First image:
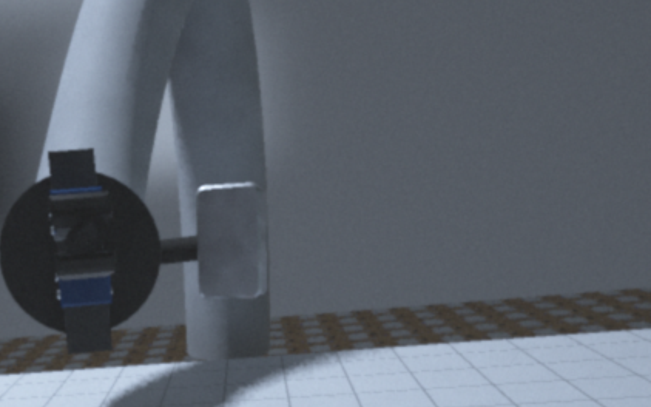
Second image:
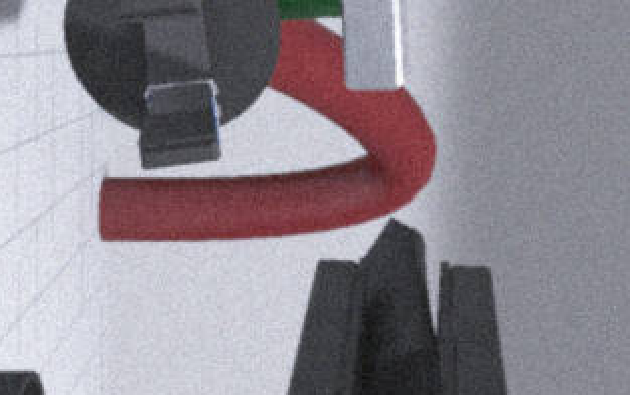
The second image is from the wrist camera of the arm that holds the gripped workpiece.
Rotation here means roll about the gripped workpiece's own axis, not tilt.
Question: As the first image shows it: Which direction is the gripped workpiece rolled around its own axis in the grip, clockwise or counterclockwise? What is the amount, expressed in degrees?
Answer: 29.2° counterclockwise
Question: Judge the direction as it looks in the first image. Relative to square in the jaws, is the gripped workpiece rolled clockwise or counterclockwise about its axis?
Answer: Counterclockwise
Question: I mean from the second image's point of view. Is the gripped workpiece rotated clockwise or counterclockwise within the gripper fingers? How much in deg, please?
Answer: 29.2° clockwise
